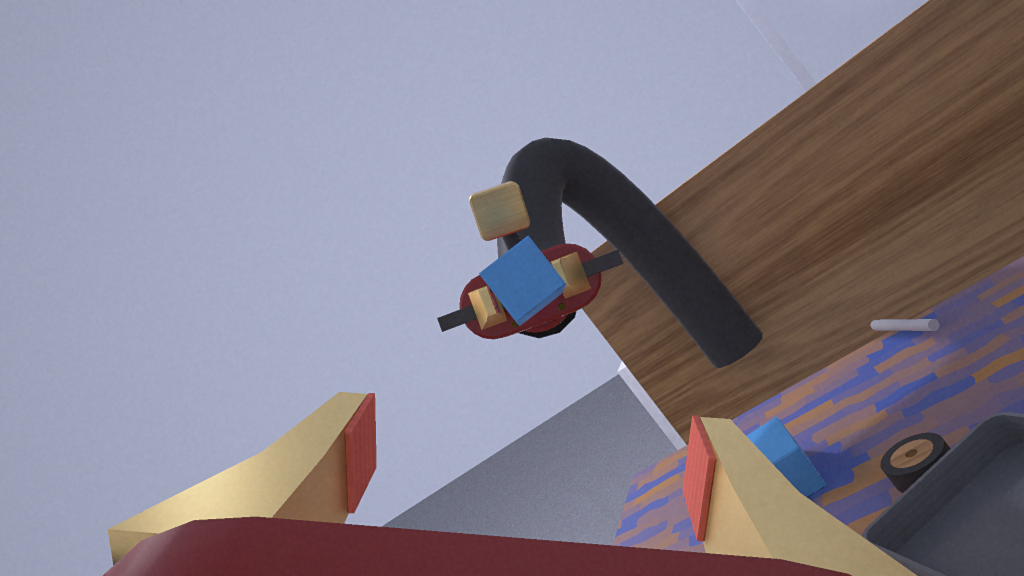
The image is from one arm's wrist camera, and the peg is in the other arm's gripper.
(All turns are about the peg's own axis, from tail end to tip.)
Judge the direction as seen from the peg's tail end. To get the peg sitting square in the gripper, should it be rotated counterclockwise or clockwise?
Counterclockwise

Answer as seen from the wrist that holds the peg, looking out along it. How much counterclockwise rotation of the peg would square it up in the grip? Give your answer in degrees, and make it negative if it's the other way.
17

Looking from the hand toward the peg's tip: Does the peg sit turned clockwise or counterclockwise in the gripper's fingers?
Clockwise

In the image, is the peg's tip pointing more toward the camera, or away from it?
Toward
